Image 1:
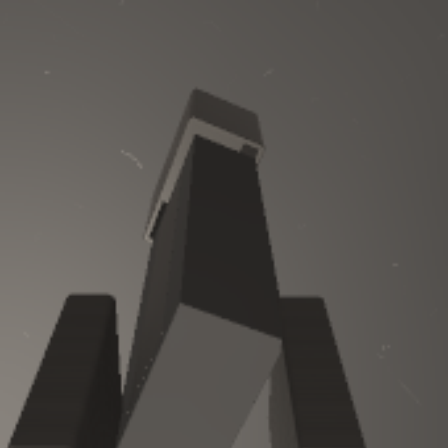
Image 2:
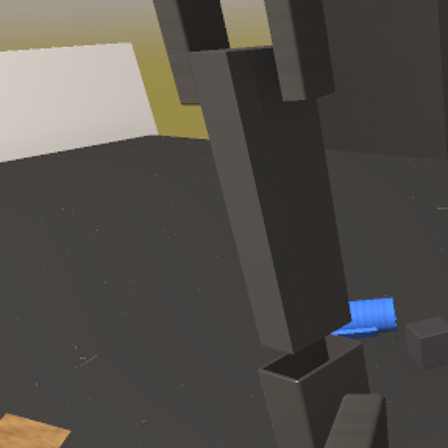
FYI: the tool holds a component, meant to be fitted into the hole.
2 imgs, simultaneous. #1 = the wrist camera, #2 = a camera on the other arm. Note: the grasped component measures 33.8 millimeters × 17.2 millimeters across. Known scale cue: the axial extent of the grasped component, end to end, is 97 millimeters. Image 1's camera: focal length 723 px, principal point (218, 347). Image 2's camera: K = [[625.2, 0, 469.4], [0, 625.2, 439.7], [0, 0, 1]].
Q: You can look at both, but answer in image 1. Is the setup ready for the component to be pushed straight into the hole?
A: Yes. It's lined up and straight, so slide it straight in.
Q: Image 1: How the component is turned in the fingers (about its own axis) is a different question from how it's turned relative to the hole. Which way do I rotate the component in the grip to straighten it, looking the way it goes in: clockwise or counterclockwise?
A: counterclockwise
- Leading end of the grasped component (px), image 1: (201, 203)
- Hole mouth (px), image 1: (202, 195)
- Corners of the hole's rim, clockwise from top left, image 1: (193, 121), (259, 149), (210, 261), (148, 237)
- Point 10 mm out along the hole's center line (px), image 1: (201, 206)
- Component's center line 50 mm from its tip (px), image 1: (198, 281)
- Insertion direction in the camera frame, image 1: [0.00, -0.51, 0.86]
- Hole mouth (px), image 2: (311, 355)
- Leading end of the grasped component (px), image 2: (308, 333)
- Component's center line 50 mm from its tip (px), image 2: (281, 204)
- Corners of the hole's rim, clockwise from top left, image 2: (261, 368), (324, 333), (359, 342), (297, 379)
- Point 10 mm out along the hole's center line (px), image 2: (307, 332)
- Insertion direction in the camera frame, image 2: [0.05, 0.82, 0.57]
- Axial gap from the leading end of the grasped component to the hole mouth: 9 mm
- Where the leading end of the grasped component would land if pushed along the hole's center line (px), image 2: (312, 354)
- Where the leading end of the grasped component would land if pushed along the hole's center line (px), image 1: (202, 192)
